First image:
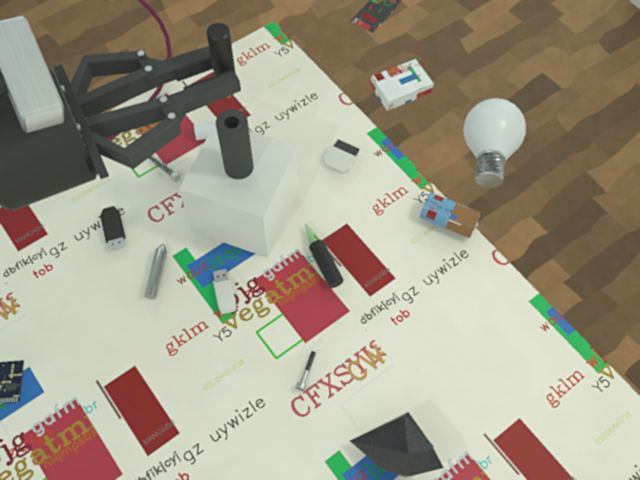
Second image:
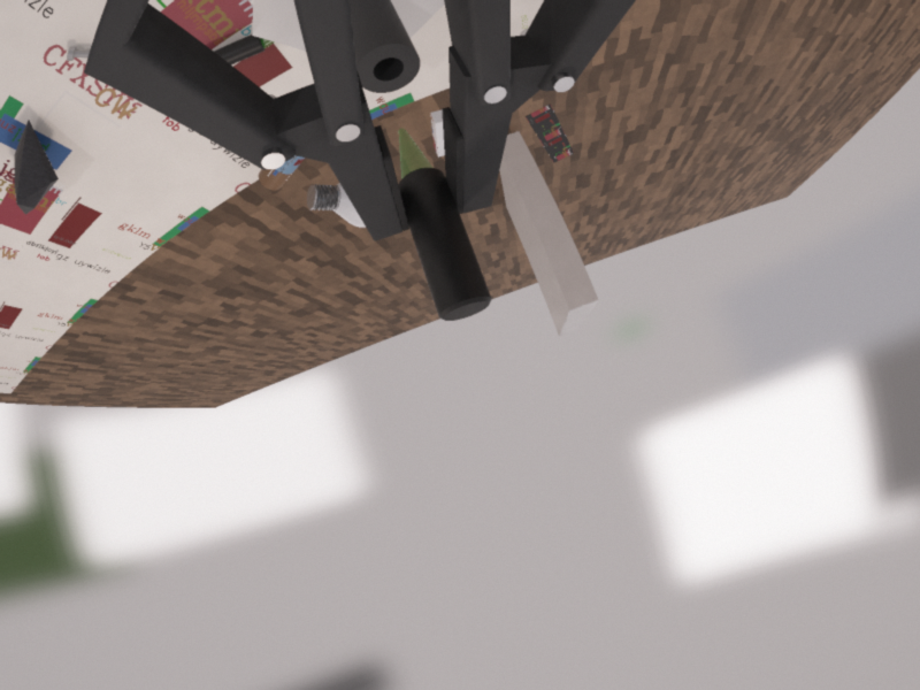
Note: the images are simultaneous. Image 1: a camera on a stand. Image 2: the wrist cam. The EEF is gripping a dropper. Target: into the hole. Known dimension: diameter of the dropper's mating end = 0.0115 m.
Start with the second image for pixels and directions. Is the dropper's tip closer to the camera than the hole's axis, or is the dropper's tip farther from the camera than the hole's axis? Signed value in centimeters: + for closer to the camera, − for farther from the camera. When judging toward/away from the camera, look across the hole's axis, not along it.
0.05
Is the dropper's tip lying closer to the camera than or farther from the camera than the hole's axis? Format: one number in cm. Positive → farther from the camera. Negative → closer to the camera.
-0.05
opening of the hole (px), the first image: [231, 122]
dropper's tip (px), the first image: [228, 96]
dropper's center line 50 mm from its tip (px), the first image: [220, 48]
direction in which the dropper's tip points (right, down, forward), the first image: [-0.01, 0.46, 0.89]
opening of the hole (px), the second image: [388, 69]
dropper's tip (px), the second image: [401, 130]
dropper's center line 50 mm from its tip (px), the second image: [447, 257]
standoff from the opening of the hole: 3.43 cm
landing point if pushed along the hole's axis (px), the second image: [380, 71]
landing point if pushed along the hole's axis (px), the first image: [233, 125]
